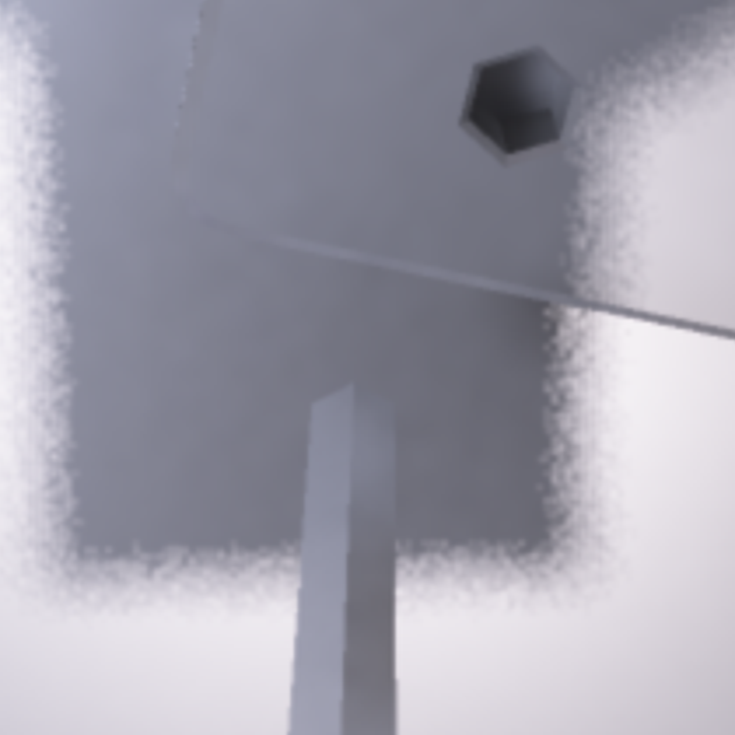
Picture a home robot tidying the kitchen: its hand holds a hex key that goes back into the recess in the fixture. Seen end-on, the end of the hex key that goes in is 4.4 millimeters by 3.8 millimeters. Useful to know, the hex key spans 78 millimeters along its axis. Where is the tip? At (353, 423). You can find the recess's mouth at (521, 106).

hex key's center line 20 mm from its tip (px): (346, 653)
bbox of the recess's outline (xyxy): [470, 56, 573, 156]
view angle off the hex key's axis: 26 degrees
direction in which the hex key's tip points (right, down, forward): [0.00, -0.40, 0.92]
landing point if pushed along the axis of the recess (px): (352, 358)
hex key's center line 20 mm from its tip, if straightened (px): (359, 652)
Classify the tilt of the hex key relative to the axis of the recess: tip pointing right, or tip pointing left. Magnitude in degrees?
right, 1 degree
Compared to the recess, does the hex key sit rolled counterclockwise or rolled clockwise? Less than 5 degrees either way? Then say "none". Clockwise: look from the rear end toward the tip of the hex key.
counterclockwise
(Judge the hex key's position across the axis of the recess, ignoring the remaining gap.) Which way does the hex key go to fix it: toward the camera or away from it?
Toward the camera, 11.7 mm.
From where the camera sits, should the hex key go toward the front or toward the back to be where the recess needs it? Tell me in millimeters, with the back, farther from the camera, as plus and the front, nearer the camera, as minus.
-11.7 mm
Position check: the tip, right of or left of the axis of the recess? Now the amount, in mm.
left, 9.3 mm
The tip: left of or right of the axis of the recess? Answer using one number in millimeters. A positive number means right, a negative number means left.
-9.3
